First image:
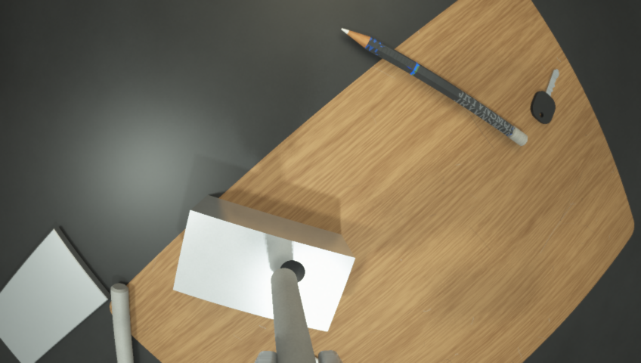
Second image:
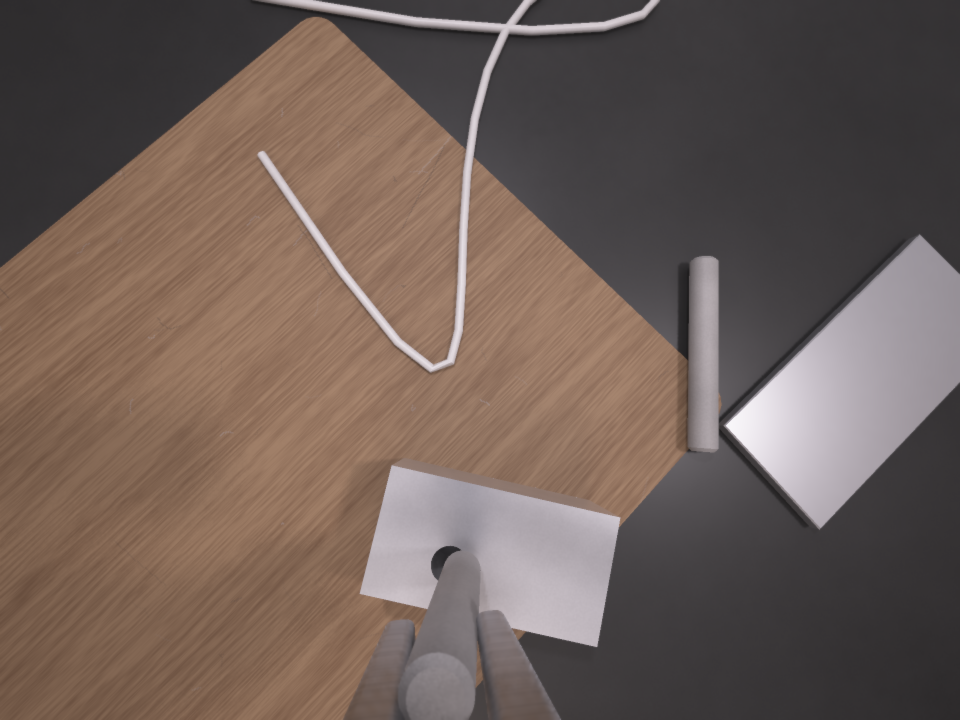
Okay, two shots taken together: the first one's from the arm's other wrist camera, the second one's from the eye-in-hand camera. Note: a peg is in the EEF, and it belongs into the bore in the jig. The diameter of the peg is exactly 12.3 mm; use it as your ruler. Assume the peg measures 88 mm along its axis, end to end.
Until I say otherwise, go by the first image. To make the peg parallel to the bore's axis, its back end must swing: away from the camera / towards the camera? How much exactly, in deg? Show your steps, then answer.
Tip at (283, 278)
50 mm back along its center line: (293, 342)
If it were straight, that would be at (285, 335)
The difference has a component of 7.5 px away from the camera
At about 2.36 px/mm, that's 7.5 / 2.36 = 3.2 mm
Its back end leans asin(3.2 / 50) = 4° that way, so its tip points towards the camera
So: 4° towards

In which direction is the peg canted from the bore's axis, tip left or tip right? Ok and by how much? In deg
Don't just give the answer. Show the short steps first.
Tip at (283, 278)
50 mm back along its center line: (293, 342)
If it were straight, that would be at (285, 335)
The difference has a component of 7.6 px right
At about 2.92 px/mm, that's 7.6 / 2.92 = 2.6 mm
Its back end leans asin(2.6 / 50) = 3° that way, so its tip points left
So: 3° left

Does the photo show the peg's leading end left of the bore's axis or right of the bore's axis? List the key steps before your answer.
Tip at (283, 278), bore at (292, 272)
Gap along the axis ≈ 7.0 mm
Pushed straight in, it lands at (283, 272)
Its miss has a component of 9.1 px left
Scale that way ≈ 2.04 px/mm
Offset = 9.1 / 2.04 = 4.5 mm
So: Left
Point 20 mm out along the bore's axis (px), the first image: (293, 289)
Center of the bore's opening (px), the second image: (449, 565)
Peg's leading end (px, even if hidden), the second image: (462, 569)
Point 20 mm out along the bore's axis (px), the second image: (448, 583)
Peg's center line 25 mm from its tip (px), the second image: (458, 589)
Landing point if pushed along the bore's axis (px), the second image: (462, 563)

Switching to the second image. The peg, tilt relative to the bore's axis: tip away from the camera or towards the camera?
Away

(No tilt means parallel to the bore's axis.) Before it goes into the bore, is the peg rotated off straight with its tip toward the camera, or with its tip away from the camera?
It's rotated with its tip away from the camera.

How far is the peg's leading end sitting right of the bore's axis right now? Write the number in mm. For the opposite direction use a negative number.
4.4
